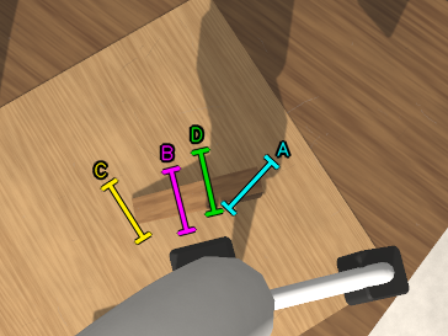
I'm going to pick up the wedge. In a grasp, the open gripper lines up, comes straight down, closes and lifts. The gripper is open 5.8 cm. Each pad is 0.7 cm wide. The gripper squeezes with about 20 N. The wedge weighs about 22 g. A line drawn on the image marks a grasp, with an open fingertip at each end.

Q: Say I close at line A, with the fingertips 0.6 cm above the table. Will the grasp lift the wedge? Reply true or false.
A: false
